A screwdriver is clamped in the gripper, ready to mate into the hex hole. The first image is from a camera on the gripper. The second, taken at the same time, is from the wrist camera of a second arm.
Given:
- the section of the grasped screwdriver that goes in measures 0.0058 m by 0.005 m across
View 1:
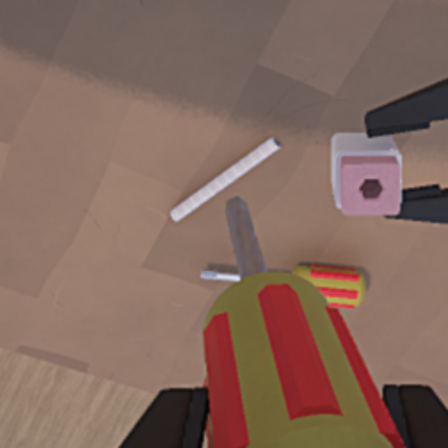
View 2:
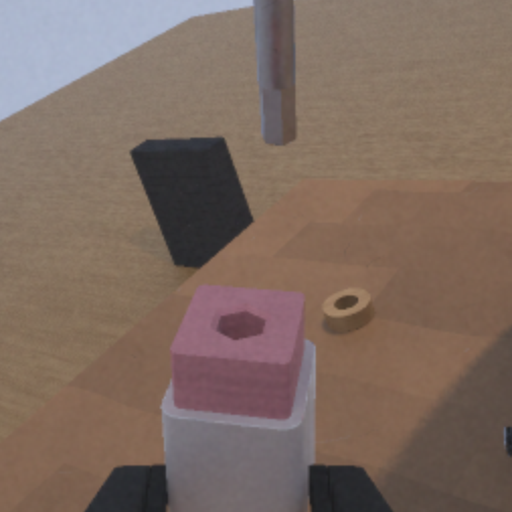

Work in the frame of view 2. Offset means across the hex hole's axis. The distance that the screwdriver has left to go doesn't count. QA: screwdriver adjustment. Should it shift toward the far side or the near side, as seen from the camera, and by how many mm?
Near side, 34.8 mm
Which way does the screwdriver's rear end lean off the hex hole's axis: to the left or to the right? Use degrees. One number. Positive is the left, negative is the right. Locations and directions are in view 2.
2
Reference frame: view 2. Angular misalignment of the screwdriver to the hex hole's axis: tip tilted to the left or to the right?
Right
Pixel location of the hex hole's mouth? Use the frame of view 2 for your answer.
[240, 321]
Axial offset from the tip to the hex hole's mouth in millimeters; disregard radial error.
10.5 mm
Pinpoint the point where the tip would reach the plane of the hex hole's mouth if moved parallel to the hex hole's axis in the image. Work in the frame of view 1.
[238, 192]
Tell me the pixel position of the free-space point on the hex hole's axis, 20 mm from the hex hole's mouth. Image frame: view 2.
[237, 172]
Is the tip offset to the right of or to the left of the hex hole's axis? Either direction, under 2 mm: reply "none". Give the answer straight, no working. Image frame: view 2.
Right
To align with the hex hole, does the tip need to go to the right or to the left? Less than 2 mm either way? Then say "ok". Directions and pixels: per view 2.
Left
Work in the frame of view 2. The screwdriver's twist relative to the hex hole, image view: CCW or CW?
CCW
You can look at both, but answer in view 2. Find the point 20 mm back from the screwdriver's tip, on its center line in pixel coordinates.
[274, 19]
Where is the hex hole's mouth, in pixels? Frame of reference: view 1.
[371, 189]
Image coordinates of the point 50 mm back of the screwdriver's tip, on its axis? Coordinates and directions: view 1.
[260, 300]
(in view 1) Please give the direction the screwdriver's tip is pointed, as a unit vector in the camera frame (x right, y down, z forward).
[-0.19, -0.23, 0.96]
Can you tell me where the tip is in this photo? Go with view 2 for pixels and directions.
[278, 138]
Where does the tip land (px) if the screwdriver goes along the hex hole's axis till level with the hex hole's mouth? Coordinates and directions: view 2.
[279, 198]
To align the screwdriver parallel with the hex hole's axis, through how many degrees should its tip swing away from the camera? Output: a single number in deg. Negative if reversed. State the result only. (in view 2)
-10
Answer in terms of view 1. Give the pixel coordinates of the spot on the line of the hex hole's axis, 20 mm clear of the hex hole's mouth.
[380, 217]
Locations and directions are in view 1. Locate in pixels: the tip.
[235, 206]
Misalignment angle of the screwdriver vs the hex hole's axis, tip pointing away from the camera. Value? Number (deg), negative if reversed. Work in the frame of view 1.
-1
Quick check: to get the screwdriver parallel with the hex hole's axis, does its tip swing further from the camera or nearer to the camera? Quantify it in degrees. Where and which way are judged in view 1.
Further, 1 deg
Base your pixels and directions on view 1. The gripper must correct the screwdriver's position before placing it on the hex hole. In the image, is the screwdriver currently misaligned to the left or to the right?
To the left
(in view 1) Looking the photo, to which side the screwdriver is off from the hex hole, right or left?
Left
